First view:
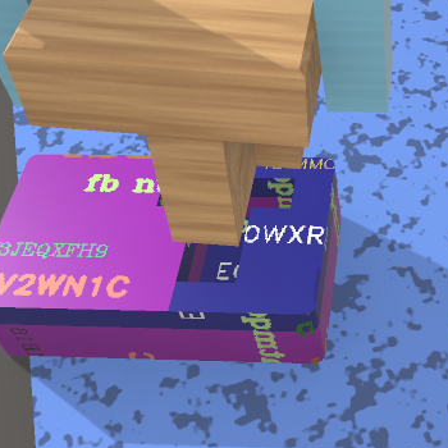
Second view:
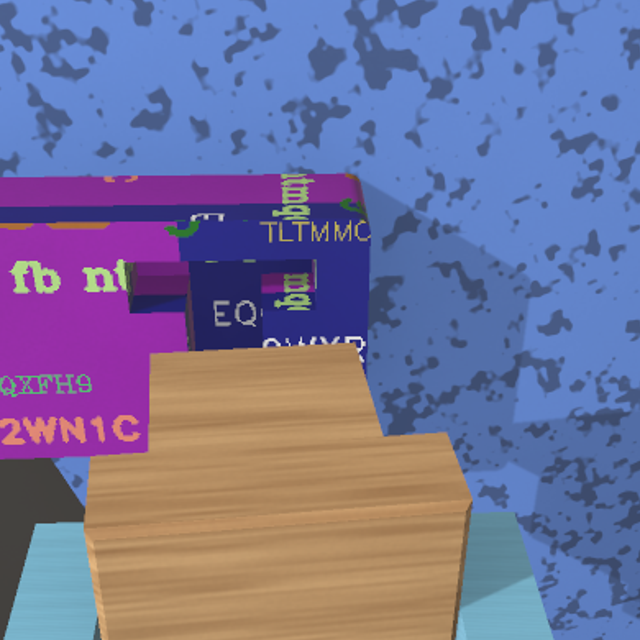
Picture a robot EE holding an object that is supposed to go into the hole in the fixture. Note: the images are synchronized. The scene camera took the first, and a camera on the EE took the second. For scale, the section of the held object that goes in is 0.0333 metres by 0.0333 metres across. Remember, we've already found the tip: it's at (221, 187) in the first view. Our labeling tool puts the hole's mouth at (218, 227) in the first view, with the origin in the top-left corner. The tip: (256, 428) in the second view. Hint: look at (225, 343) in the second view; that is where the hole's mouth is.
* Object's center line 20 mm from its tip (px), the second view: (265, 502)

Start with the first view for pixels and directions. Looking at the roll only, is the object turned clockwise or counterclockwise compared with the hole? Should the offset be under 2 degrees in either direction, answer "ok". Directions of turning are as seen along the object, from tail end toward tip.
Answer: ok
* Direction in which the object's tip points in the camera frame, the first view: [-0.05, 0.59, 0.80]

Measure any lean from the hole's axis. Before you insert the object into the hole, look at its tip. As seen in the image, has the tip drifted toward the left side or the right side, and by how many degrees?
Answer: The left side, 4 degrees

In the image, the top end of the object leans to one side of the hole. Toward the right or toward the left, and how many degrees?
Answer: Toward the right, 4°
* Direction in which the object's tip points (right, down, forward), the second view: [-0.14, -0.57, 0.81]
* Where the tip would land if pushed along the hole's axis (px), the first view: (237, 245)

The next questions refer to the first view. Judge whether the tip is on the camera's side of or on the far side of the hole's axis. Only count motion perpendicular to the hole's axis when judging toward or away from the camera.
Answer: Camera's side

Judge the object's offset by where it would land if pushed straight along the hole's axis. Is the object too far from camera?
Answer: No
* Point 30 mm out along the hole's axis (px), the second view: (219, 438)
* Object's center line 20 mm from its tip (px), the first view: (209, 118)
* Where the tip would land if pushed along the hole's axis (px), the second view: (256, 368)

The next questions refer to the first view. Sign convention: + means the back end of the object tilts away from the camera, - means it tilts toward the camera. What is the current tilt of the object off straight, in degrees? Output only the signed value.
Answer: -2

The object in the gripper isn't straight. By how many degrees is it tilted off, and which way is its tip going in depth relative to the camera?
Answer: 2°, tip away from the camera

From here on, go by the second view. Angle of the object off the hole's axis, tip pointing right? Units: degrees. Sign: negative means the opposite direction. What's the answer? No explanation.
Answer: -5

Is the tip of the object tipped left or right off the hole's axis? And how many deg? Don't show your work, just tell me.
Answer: 5 degrees left
